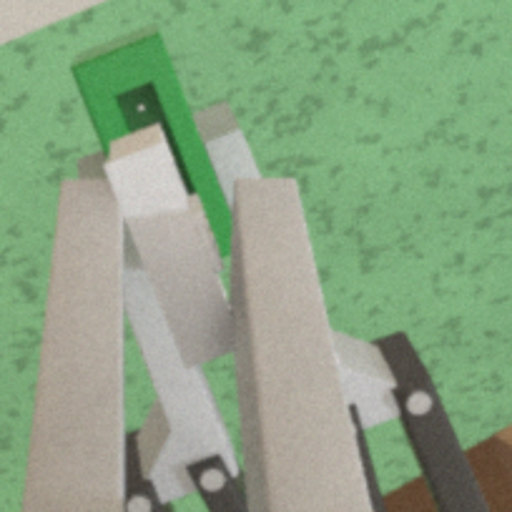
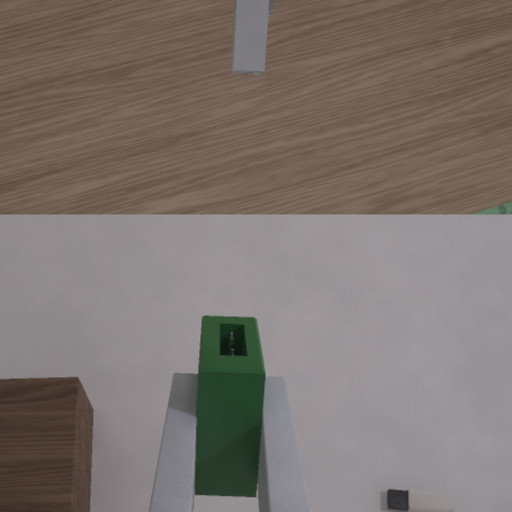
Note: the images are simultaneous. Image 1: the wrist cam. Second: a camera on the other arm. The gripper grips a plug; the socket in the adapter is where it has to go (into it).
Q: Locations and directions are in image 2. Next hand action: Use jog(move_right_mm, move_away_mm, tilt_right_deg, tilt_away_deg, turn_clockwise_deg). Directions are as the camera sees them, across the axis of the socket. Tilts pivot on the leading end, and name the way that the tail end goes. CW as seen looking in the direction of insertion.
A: jog(0.0, -0.2, 0, 0, 0)
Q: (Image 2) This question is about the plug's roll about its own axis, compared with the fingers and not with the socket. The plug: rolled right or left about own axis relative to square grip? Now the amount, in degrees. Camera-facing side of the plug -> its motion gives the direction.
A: Right, 21.0°
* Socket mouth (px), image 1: [159, 153]
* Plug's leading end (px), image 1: [168, 217]
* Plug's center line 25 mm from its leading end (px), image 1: [174, 254]
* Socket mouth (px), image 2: [232, 338]
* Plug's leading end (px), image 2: [246, 73]
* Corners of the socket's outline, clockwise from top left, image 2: [219, 323], [244, 324], [247, 356], [219, 355]
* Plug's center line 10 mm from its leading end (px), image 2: [249, 24]
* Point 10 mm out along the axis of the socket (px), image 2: [234, 303]
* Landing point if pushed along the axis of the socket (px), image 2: [232, 338]
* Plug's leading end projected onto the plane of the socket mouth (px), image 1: [158, 153]
